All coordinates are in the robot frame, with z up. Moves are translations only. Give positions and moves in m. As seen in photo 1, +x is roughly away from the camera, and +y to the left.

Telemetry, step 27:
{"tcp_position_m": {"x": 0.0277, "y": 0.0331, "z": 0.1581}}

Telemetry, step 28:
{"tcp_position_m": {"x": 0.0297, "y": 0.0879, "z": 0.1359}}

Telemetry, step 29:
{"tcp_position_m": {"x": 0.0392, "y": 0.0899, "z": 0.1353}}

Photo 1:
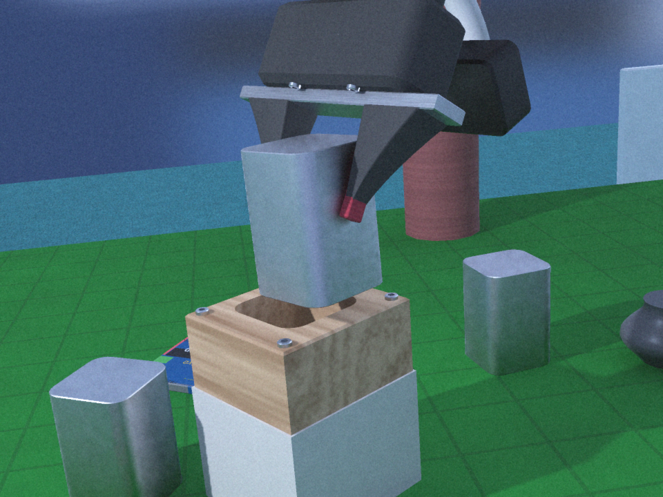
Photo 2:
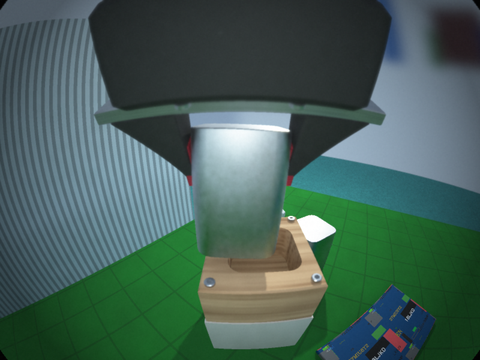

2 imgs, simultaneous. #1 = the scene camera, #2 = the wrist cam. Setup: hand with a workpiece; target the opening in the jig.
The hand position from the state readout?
{"x": 0.0392, "y": 0.0899, "z": 0.1353}
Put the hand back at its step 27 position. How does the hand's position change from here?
{"x": -0.0115, "y": -0.0568, "z": 0.0228}
